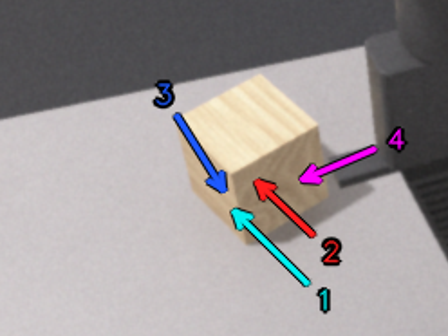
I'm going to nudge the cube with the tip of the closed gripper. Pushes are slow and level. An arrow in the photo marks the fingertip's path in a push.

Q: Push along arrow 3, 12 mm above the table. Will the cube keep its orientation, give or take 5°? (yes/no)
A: no
